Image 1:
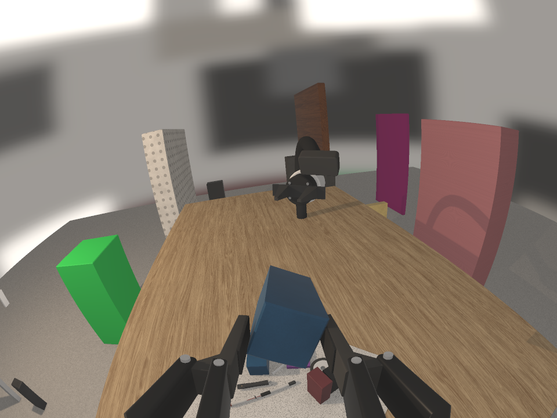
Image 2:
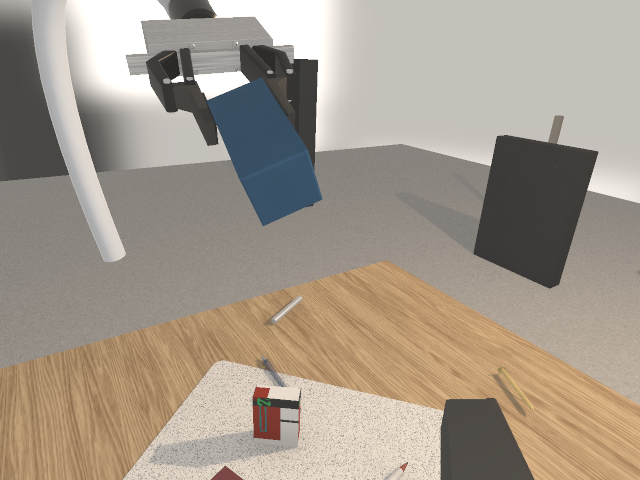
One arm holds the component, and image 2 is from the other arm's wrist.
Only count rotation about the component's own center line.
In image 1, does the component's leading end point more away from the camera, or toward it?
Away
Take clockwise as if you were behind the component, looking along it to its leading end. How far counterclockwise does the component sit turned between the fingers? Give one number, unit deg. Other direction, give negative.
-18
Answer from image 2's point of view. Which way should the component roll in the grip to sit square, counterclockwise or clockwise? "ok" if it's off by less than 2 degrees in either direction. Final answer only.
Clockwise
